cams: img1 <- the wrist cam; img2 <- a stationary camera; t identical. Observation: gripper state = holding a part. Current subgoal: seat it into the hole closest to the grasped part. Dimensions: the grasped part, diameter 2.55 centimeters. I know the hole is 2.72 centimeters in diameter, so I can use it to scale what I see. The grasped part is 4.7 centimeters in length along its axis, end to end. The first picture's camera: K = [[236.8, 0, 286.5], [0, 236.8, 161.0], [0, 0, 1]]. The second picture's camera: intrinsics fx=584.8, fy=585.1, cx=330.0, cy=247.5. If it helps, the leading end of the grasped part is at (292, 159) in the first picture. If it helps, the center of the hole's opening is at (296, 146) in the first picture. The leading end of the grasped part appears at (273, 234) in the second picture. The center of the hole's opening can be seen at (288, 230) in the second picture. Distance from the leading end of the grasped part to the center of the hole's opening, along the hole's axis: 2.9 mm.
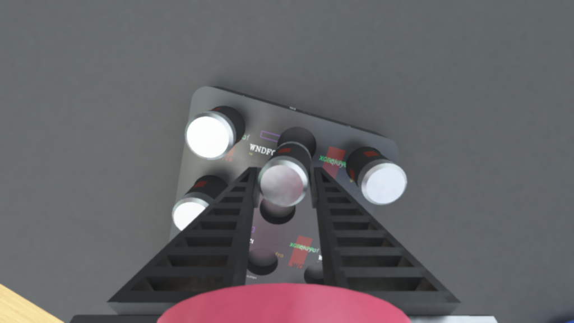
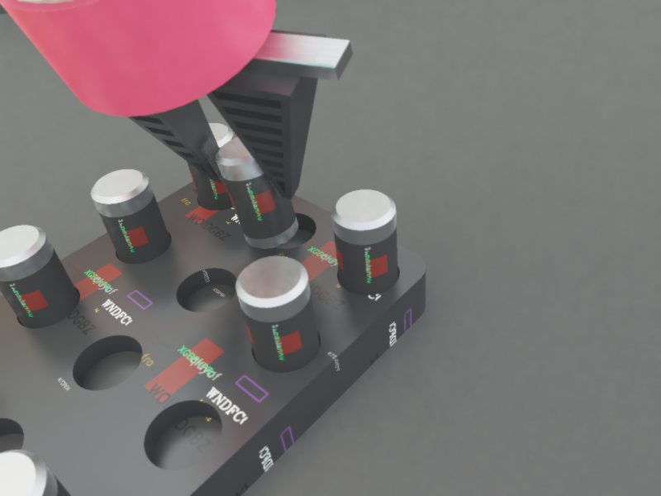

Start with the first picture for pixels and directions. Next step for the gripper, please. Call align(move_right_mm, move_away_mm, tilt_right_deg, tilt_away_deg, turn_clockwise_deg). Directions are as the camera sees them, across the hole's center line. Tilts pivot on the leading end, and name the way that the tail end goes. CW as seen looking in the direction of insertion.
align(4.1, -7.9, 8, 2, 0)
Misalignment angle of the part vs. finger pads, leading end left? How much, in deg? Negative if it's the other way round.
-8.0
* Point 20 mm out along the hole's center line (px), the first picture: (298, 154)
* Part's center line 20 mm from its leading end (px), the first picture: (288, 168)
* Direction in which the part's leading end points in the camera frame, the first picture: [0.14, -0.29, 0.95]
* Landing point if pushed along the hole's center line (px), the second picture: (274, 239)
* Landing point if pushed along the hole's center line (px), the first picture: (292, 157)
